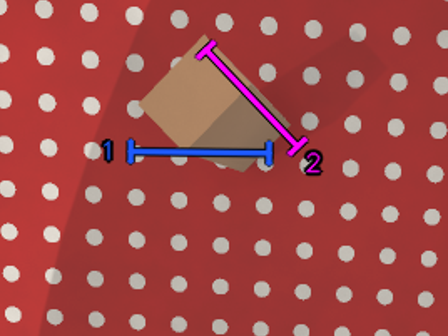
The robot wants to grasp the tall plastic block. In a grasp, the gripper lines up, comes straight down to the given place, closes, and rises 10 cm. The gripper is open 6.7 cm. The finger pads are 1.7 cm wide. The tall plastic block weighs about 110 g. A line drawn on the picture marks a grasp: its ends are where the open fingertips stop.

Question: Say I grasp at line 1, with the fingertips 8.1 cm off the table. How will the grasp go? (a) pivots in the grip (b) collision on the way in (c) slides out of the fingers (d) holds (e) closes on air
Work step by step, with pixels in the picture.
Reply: Open fingertips: (130, 151) and (269, 153)
Way in: clear.
The fingers overlap it by 1.5 cm from their tips.
They meet a corner or a slope.
That's too steep for friction to hold.
Answer: c
